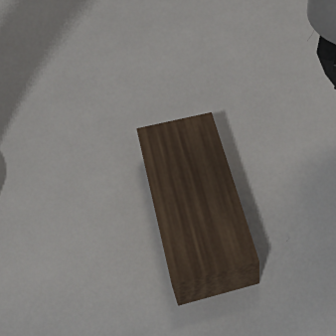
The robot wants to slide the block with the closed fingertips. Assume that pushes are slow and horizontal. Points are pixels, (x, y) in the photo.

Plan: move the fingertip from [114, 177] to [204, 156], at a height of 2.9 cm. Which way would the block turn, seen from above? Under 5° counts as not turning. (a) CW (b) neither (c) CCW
a
